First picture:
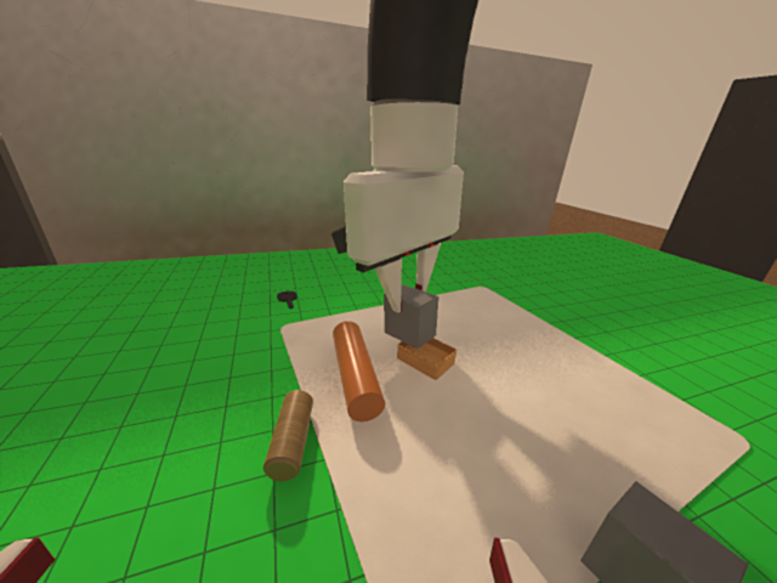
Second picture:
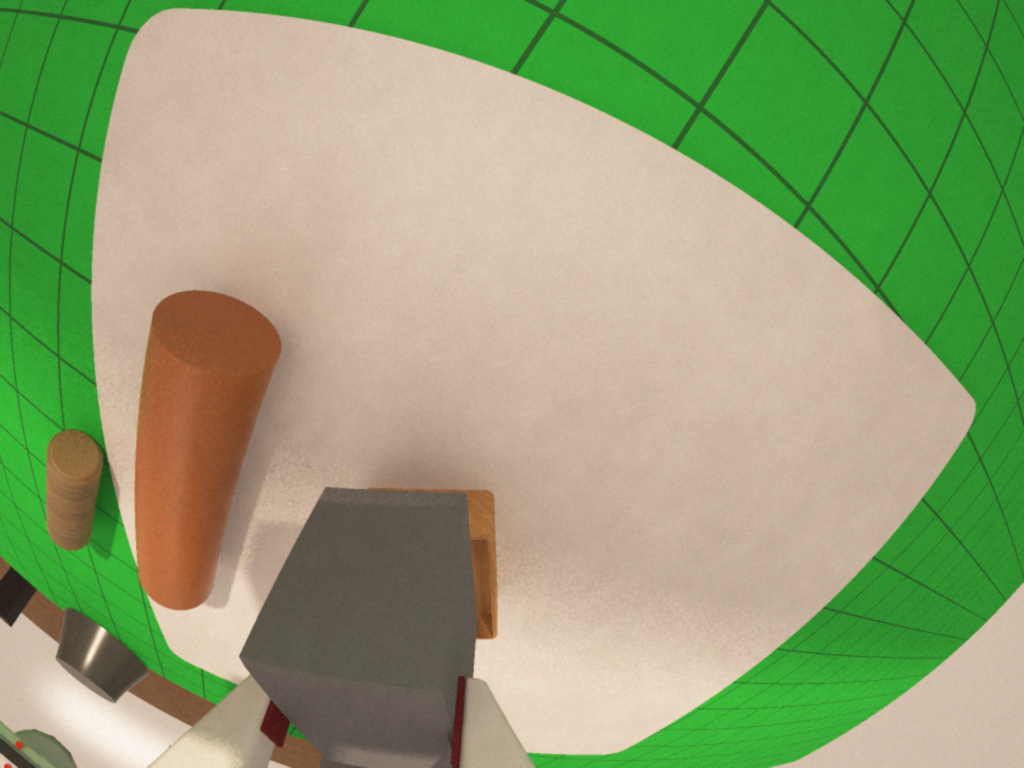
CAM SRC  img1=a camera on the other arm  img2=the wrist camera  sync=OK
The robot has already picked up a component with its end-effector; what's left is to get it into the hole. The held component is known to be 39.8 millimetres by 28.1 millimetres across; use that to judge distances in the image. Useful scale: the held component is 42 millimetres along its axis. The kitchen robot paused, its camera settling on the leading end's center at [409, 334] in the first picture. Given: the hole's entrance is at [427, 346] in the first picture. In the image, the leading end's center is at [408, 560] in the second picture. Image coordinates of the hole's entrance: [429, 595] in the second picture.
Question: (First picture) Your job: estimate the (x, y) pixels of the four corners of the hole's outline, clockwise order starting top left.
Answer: [398, 344], [418, 331], [456, 349], [437, 364]
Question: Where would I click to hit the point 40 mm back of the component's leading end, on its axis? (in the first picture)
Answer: [411, 296]
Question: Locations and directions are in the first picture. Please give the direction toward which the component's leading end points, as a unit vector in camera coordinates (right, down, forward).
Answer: [0.00, 0.91, 0.42]
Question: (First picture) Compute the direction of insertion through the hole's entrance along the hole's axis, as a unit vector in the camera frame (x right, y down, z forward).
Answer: [-0.05, 0.90, 0.44]
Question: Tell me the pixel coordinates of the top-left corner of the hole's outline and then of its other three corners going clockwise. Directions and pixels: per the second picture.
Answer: [351, 535], [487, 539], [493, 638], [386, 633]
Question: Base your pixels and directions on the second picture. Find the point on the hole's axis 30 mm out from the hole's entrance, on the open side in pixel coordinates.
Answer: [415, 702]
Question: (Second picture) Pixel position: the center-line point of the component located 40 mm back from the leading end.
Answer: [369, 730]
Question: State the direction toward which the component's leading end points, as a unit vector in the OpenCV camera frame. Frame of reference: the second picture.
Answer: [0.00, -0.41, 0.91]
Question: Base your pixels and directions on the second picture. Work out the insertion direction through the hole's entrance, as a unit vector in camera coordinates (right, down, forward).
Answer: [-0.02, -0.45, 0.89]
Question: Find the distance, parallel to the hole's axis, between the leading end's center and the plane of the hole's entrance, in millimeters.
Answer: 4.6 mm
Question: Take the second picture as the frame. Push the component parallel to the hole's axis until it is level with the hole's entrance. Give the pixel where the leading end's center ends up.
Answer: [411, 545]
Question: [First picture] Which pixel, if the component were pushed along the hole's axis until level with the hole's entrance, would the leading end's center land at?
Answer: [409, 338]
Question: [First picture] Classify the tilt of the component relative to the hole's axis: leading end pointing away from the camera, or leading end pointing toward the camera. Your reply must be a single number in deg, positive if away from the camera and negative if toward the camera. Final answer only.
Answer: -1
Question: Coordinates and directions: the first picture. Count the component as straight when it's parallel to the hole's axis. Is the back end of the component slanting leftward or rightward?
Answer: It slants leftward.
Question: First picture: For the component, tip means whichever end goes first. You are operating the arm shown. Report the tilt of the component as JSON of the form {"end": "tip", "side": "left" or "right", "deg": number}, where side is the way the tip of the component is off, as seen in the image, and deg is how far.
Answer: {"end": "tip", "side": "right", "deg": 3}
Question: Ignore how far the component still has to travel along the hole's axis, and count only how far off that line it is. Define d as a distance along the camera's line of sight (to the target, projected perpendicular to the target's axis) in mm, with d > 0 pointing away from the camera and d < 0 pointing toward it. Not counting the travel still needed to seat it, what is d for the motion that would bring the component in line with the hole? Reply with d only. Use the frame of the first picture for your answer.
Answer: -8.9
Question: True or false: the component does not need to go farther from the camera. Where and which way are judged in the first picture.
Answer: True
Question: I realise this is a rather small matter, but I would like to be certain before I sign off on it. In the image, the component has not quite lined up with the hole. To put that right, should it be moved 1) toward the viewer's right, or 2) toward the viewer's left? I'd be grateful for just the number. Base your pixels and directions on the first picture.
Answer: 1
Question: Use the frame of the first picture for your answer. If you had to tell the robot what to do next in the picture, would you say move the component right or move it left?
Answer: I'd say move it right.
